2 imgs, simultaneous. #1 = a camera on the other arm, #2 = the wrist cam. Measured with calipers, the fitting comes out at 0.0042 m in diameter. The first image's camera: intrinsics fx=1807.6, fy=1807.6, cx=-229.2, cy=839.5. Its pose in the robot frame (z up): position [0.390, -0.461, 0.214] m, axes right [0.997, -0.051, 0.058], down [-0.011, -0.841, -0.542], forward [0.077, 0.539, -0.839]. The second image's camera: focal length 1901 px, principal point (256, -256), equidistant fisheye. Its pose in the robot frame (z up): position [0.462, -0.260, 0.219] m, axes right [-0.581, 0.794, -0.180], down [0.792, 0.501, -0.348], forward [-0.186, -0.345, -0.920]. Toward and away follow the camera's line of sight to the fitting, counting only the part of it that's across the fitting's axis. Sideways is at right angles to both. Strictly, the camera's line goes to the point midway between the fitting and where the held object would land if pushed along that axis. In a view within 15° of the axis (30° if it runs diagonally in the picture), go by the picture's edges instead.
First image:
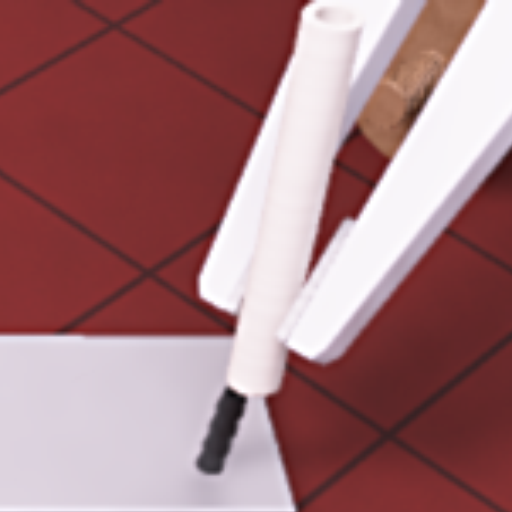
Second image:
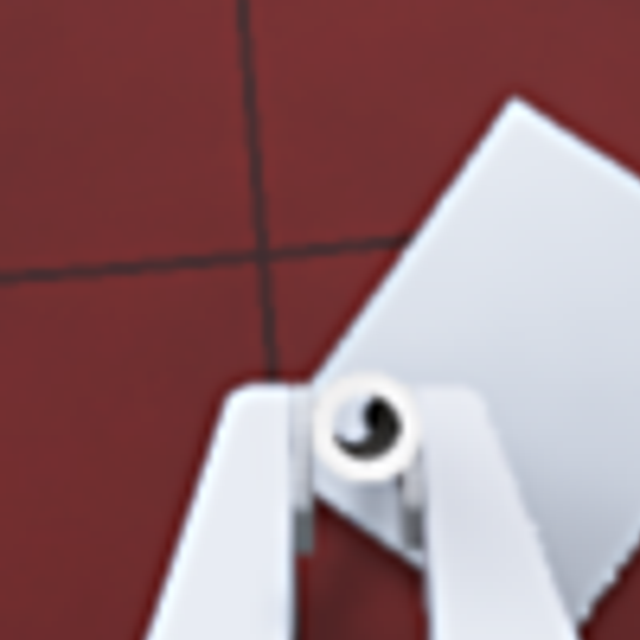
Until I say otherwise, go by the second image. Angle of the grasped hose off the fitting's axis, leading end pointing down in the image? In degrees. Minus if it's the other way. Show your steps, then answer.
Leading end at (352, 415)
30 mm back along its center line: (359, 421)
If it were straight, that would be at (299, 412)
The difference has a component of 9.6 px down in the image
At about 13.11 px/mm, that's 9.6 / 13.11 = 0.7 mm
Its rear end leans asin(0.7 / 30) = 1° that way, so its leading end points up in the image
So: -1

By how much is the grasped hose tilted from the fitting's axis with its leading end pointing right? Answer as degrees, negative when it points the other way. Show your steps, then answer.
Leading end at (352, 415)
30 mm back along its center line: (359, 421)
If it were straight, that would be at (299, 412)
The difference has a component of 59.4 px right
At about 13.24 px/mm, that's 59.4 / 13.24 = 4.5 mm
Its rear end leans asin(4.5 / 30) = 9° that way, so its leading end points left
So: -9
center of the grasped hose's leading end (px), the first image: (253, 381)
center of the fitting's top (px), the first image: (236, 391)
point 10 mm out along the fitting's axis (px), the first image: (257, 335)
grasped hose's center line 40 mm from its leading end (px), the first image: (316, 98)
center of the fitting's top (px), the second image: (379, 416)
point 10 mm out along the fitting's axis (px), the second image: (365, 416)
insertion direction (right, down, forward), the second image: [0.18, 0.35, 0.92]
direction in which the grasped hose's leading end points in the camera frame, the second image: [0.03, 0.33, 0.94]
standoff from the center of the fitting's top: 3.4 mm
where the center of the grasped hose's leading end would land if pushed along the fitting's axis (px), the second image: (357, 415)
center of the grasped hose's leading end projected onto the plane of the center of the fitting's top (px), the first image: (246, 400)

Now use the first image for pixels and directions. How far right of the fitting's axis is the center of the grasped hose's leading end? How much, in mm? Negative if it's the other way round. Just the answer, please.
+1.7

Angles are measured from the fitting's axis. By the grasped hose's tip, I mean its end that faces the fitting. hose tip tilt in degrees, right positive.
7

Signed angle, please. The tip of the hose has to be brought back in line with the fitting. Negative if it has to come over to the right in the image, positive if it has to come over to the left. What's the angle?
7°
